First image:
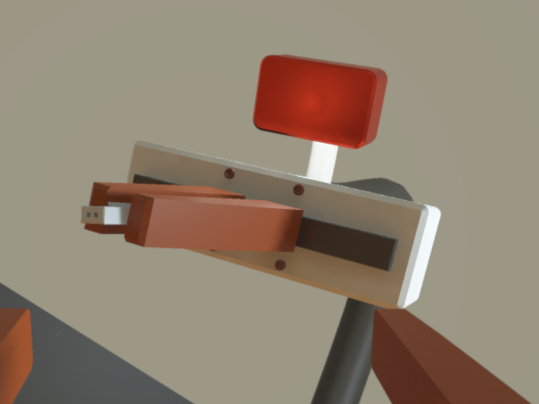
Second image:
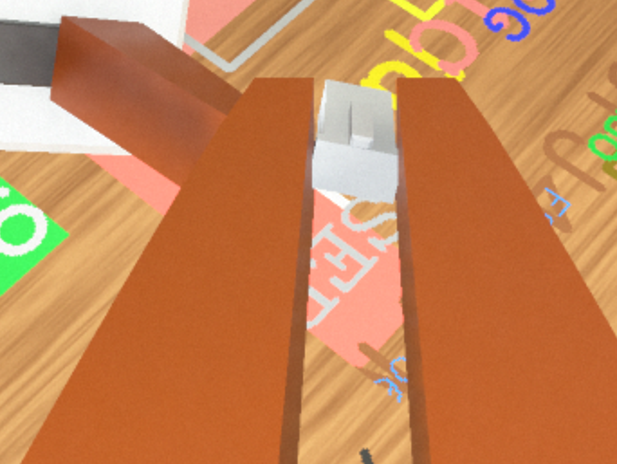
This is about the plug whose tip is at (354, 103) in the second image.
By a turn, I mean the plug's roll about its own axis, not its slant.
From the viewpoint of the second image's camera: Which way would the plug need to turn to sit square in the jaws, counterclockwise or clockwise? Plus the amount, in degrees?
12° counterclockwise
